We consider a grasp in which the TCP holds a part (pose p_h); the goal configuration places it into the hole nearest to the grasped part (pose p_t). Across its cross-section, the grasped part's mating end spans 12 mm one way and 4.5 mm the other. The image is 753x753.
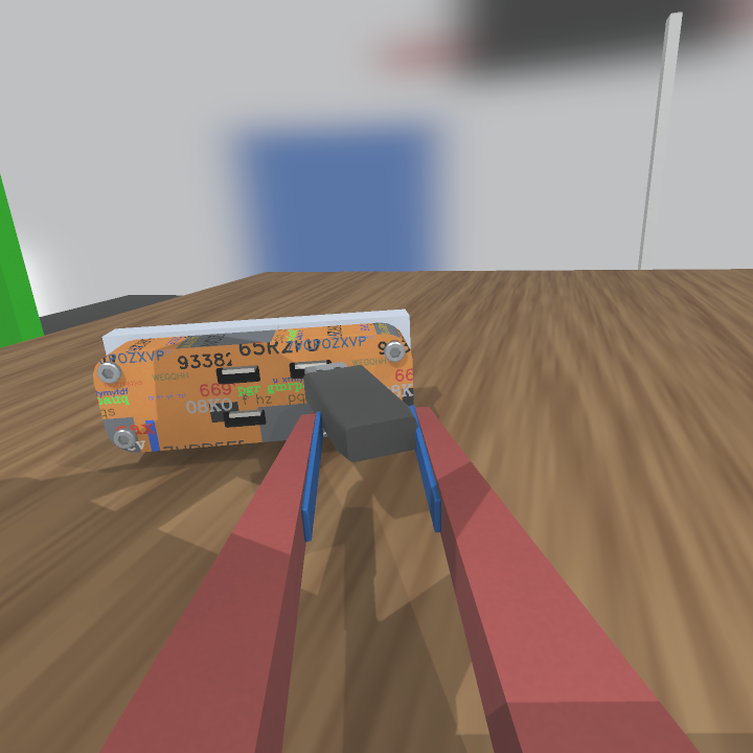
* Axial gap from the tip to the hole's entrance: 3 mm
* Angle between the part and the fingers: 17 degrees

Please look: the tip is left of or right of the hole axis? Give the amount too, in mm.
Right, 4 mm

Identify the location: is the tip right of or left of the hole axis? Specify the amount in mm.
Right, 4 mm
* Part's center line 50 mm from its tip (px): (380, 437)
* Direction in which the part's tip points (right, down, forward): [-0.33, -0.28, 0.90]

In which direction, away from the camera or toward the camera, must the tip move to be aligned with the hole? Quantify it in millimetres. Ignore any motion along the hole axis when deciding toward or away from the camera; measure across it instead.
Away, 1 mm

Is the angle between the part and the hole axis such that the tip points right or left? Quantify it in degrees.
Left, 14 degrees

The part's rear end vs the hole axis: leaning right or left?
Right

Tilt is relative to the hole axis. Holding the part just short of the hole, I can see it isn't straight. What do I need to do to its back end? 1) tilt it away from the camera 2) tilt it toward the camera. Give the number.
1

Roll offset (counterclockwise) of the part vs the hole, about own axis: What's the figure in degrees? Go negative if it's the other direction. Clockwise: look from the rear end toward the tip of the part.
0
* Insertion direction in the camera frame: [-0.09, -0.32, 0.94]
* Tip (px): (324, 371)
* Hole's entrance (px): (310, 369)
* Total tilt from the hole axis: 14 degrees
